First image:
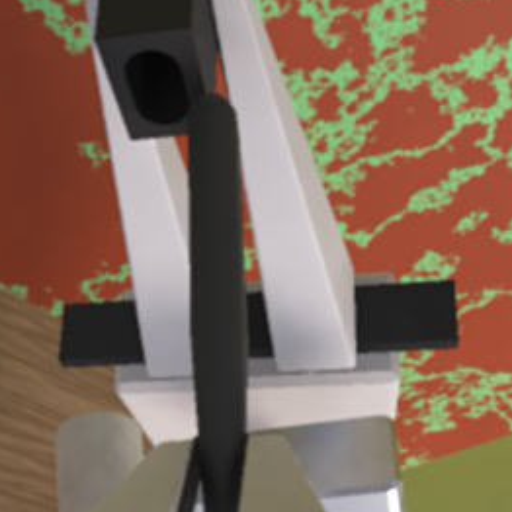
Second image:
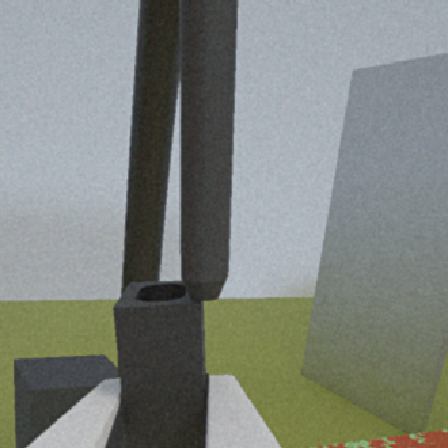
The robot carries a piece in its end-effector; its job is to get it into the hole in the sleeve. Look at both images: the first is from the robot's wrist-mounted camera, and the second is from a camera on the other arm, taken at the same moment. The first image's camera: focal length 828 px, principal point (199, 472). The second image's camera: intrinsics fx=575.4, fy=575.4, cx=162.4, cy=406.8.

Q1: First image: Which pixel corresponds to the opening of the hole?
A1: (158, 89)

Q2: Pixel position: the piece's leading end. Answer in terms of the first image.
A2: (213, 112)

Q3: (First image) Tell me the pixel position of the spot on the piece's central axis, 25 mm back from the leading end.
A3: (217, 239)

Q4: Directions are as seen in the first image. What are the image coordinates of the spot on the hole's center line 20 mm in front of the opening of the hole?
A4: (151, 190)

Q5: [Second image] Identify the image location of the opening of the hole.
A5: (161, 292)

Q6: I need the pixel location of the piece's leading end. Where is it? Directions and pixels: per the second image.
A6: (205, 295)

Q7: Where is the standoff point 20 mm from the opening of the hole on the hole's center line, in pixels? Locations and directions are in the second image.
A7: (154, 179)

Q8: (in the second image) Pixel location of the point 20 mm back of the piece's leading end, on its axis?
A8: (206, 175)

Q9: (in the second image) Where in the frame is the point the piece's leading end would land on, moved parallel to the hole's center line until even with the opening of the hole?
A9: (205, 297)

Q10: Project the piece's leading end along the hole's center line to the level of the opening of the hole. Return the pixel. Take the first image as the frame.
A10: (213, 110)

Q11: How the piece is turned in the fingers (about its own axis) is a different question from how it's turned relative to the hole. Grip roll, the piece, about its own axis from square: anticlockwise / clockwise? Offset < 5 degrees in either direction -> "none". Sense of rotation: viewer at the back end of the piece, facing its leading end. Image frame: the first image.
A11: none

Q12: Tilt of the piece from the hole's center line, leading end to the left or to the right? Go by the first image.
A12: Left

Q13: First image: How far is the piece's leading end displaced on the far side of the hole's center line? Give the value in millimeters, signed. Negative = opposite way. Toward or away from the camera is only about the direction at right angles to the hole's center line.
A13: 3.8

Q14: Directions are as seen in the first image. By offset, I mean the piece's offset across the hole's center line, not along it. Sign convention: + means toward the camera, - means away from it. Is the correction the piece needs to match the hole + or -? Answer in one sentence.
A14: The correction is +.

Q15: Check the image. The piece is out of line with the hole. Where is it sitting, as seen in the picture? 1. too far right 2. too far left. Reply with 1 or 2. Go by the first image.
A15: 1

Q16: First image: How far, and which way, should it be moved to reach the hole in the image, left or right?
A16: 9.5 mm left

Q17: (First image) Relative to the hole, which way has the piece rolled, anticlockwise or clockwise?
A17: Clockwise

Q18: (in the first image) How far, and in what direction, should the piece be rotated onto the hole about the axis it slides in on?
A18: 3 degrees counterclockwise

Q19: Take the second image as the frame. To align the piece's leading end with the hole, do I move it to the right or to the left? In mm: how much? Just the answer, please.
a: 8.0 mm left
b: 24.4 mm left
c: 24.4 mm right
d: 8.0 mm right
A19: a

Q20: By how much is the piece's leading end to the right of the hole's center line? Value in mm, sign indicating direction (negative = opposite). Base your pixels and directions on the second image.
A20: 8.0
